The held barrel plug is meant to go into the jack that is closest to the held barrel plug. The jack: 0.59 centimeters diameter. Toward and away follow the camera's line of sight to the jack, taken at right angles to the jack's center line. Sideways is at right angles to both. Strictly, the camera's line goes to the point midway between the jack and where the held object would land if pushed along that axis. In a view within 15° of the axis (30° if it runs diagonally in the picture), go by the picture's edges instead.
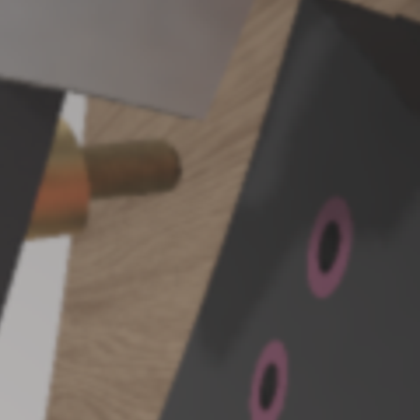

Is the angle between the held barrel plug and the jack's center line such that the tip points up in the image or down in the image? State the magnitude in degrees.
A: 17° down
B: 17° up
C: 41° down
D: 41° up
B

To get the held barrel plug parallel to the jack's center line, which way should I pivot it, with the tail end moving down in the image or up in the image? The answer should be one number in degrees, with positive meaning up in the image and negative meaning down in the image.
17

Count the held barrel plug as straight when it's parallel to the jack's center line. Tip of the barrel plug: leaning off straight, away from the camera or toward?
Away

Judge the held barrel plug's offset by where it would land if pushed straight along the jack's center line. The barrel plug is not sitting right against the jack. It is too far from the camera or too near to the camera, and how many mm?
Too near to the camera, by 1.9 mm.

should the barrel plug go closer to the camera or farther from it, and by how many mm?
farther from the camera, 1.9 mm
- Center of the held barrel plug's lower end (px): (172, 164)
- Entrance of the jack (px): (329, 247)
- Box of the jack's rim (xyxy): [317, 220, 341, 274]
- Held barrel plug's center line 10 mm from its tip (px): (77, 174)
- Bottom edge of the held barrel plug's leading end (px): (175, 183)
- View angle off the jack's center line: 67°
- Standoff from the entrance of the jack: 18.5 mm
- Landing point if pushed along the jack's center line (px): (343, 210)
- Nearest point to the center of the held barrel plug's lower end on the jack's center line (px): (161, 204)
